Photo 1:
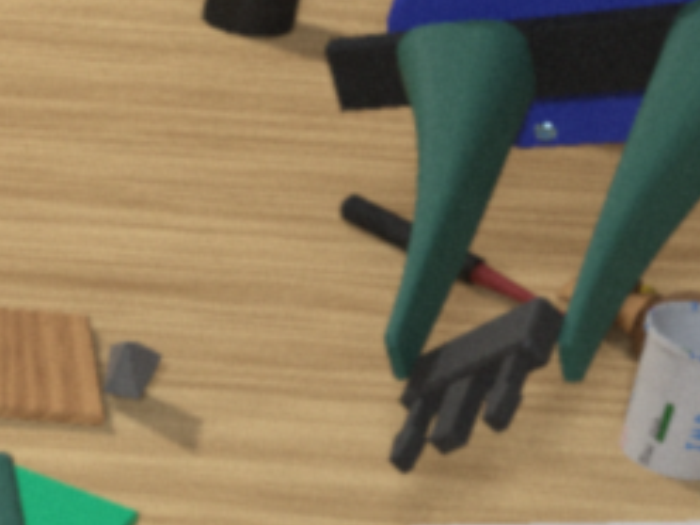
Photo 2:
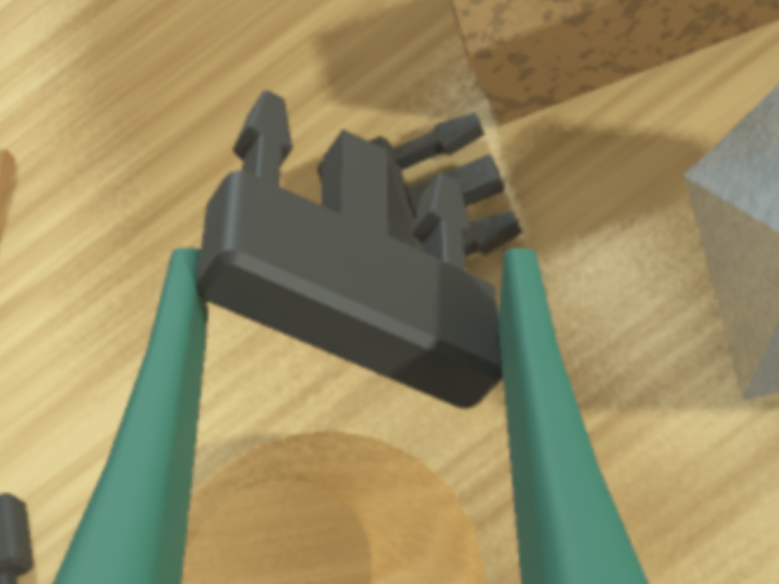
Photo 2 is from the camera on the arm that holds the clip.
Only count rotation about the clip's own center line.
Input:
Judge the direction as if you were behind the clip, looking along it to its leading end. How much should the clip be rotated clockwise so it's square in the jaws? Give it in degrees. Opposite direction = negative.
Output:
-30

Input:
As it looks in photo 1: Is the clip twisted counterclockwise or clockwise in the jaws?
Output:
Counterclockwise

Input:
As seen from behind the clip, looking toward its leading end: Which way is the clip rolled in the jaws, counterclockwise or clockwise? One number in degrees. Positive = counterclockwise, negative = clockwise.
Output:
-30
